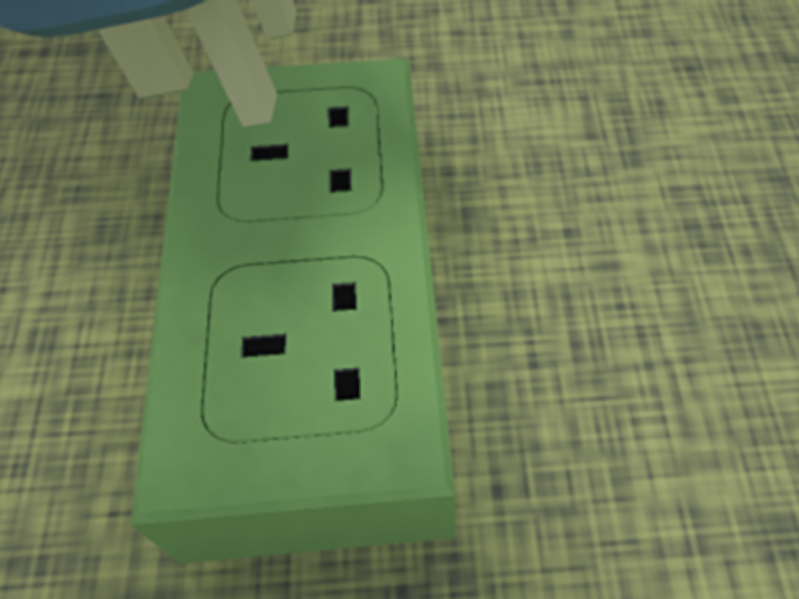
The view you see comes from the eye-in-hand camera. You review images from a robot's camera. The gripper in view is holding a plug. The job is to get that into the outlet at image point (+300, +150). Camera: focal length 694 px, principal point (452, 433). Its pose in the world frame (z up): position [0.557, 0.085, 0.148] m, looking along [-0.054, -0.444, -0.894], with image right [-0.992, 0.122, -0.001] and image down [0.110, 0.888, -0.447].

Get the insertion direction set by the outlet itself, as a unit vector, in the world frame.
[0.00, 0.00, -1.00]

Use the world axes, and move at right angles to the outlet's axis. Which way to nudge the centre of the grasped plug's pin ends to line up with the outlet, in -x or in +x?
-x

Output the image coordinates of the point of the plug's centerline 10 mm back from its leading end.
(179, 11)

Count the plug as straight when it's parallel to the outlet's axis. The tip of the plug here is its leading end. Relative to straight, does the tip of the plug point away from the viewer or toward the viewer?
toward

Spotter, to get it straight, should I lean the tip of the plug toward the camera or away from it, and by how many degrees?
Away from the camera, 8°

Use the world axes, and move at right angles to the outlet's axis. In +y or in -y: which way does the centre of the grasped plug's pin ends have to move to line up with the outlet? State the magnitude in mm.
-y, 43.5 mm

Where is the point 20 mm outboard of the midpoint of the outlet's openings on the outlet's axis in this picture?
(282, 76)

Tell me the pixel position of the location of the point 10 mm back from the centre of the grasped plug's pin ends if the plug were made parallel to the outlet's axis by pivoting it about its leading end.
(191, 13)

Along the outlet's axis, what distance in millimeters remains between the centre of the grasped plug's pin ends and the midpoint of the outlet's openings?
51.4 mm

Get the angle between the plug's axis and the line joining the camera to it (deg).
65°

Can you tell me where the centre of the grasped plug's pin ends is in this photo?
(213, 79)

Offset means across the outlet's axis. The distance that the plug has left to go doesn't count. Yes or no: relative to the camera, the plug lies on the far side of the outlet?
No

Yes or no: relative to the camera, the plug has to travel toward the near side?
No

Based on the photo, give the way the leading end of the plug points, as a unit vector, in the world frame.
[-0.17, 0.12, -0.98]

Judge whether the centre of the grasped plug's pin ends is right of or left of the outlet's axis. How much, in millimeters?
left, 11.8 mm

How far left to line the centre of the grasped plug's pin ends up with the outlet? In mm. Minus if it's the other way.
-11.8

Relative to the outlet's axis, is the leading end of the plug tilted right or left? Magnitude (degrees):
right, 9°

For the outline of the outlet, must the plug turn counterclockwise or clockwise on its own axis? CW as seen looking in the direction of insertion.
counterclockwise

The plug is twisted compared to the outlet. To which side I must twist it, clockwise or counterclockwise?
Counterclockwise

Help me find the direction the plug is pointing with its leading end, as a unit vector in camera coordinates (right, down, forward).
[0.19, 0.52, 0.83]
